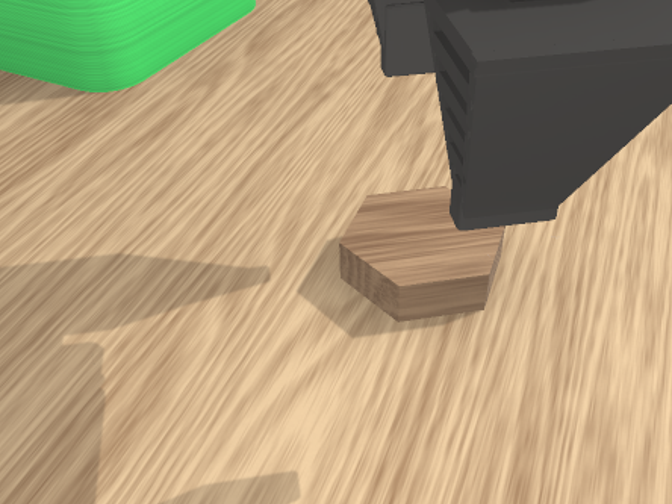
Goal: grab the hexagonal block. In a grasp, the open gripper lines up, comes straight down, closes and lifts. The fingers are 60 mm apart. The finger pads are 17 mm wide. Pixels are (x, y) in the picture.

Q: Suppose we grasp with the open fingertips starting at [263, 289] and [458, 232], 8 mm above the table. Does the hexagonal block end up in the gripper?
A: No.
